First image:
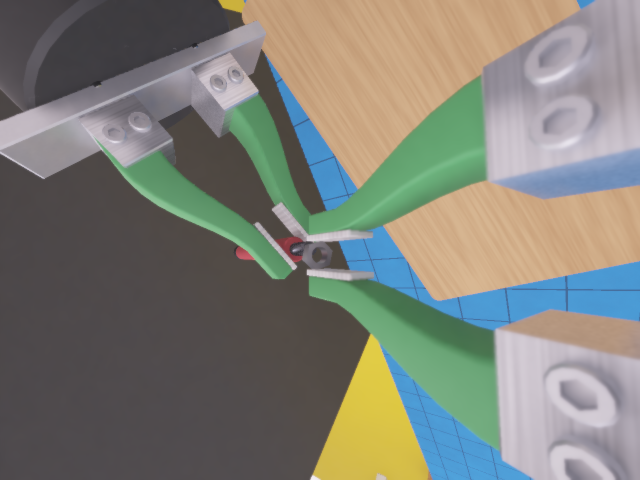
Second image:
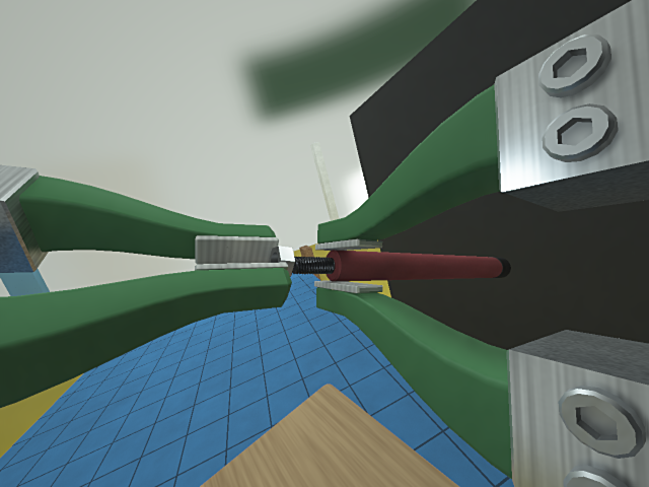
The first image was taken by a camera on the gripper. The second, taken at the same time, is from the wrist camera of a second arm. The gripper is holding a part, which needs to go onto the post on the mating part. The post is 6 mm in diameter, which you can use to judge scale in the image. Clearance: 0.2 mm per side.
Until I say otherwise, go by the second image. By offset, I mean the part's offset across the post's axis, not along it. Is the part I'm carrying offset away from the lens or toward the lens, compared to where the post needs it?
It's offset away from the lens.

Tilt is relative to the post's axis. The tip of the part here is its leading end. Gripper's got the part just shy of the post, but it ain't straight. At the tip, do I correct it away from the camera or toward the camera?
Toward

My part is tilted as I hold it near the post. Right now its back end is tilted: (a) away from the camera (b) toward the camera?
b

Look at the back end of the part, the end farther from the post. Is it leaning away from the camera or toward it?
Toward it

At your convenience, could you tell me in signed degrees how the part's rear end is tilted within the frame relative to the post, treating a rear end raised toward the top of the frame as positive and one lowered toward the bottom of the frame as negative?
+5°

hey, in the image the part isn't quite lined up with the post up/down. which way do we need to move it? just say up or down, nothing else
down

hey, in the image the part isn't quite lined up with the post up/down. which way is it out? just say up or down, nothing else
up

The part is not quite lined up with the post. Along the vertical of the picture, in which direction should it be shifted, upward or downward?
Downward
